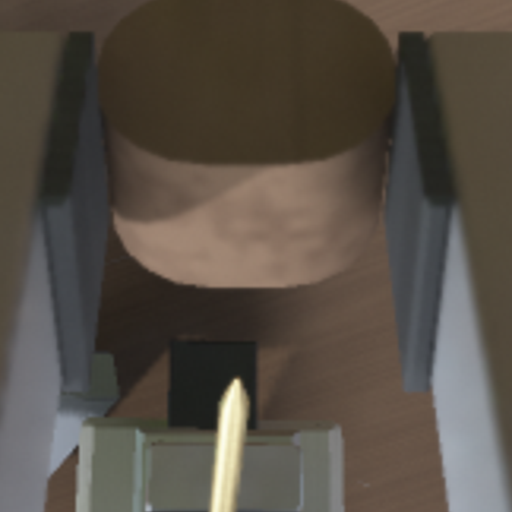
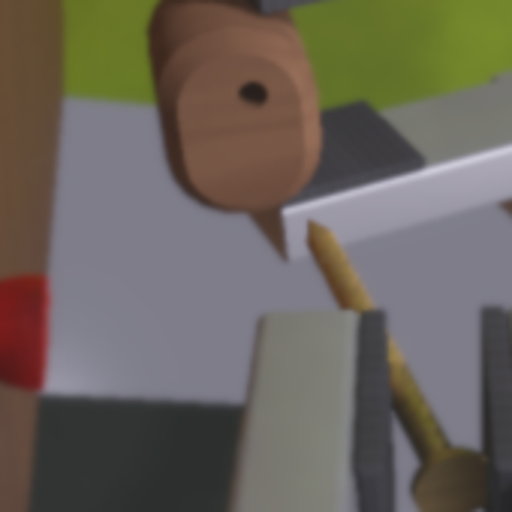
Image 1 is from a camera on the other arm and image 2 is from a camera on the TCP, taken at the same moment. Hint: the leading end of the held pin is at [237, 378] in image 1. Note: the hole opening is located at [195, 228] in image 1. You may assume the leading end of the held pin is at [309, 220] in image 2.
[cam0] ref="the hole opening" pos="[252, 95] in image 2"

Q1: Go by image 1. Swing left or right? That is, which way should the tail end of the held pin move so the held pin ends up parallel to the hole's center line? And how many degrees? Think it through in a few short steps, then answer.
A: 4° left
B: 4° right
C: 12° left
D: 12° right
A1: Tip at [237, 378]
20 mm back along its center line: [224, 496]
If it were straight, that would be at [238, 480]
The difference has a component of 14.9 px left
At about 10.46 px/mm, that's 14.9 / 10.46 = 1.4 mm
Its tail end leans asin(1.4 / 20) = 4° that way, so its tip points right
=> B
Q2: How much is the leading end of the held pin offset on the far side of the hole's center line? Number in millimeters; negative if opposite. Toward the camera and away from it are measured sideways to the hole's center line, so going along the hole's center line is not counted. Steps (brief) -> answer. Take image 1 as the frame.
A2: Image 1: tip at [237, 378], hole at [195, 228]
Image 2: tip at [309, 220], hole at [252, 95]
Let g be the gap along the axis, d the offset away from image 1's camera, and s the offset to the right in image 1
s ≈ 3.0 mm
In image 1 it looks 12.8 mm out along the axis: 0.58 g - 0.82 d + 0.02 s = 12.8
In image 2 it looks 1.8 mm across the axis (right is positive): -0.98 d - 0.18 s = 1.8
Solving: g = 18.6 mm, d = -2.4 mm
=> -2.4
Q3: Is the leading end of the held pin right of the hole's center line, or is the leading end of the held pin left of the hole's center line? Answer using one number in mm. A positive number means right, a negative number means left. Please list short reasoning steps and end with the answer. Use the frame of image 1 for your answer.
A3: Tip at [237, 378], hole at [195, 228]
Gap along the axis ≈ 18.7 mm
Pushed straight in, it lands at [236, 253]
Its miss has a component of 40.2 px right
Scale that way ≈ 13.46 px/mm
Offset = 40.2 / 13.46 = 3.0 mm
=> 3.0
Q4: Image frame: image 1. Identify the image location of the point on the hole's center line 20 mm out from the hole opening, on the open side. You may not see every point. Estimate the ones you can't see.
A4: [201, 361]
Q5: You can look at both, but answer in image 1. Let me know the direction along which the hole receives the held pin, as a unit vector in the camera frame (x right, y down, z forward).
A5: [0.00, -0.59, -0.81]
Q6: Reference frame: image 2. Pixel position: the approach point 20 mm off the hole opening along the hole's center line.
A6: [282, 200]
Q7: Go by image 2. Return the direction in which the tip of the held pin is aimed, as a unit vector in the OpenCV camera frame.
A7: [-0.31, -0.57, 0.76]
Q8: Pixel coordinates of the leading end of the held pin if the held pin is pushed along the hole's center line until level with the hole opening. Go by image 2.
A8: [279, 121]
